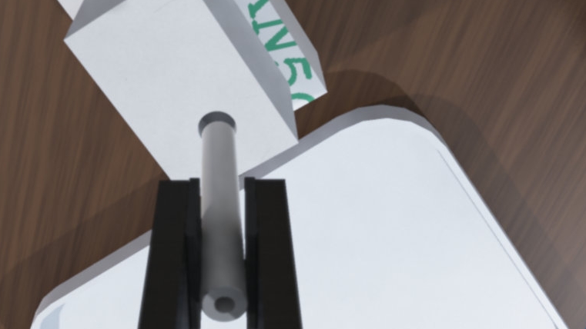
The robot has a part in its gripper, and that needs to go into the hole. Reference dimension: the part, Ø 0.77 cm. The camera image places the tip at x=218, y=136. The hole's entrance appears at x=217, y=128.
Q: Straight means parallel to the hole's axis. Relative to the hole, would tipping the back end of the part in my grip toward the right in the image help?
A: No
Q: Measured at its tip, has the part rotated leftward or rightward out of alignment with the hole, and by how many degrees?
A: Leftward, 2°
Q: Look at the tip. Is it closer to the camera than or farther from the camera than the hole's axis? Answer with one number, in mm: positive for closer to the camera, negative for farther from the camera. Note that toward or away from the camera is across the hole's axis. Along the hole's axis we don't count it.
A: 7
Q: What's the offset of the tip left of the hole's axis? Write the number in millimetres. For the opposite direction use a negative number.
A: 0
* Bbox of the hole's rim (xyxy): [197, 111, 236, 145]
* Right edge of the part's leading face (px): x=235, y=136
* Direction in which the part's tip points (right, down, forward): [0.01, -0.48, 0.88]
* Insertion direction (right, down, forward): [0.03, -0.48, 0.88]
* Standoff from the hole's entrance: 17 mm
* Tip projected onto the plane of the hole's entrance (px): x=219, y=104
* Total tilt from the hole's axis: 2°
